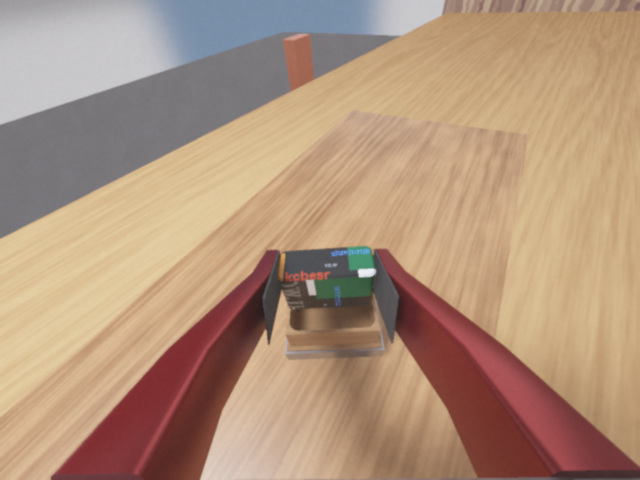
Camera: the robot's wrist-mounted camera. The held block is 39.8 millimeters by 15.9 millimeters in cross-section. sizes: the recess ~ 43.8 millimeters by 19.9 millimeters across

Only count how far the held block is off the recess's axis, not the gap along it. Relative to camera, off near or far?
Far
